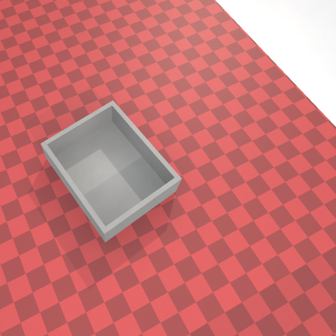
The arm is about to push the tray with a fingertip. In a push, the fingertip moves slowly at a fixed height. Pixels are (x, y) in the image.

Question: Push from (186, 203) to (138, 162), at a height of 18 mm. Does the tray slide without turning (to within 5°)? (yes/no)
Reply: no
